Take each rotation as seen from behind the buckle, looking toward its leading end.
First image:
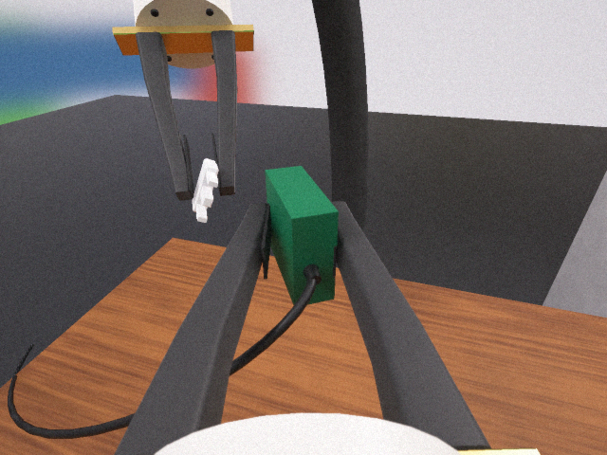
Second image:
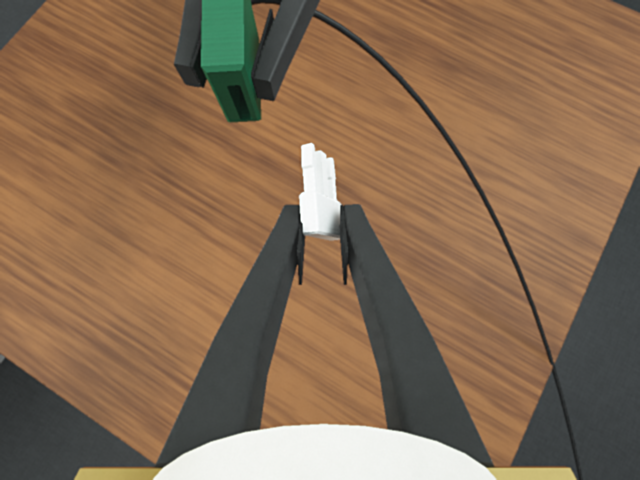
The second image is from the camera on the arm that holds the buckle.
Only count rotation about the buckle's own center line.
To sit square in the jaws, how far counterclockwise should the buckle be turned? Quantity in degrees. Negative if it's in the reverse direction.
-24
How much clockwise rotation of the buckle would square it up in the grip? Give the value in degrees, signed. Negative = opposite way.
24
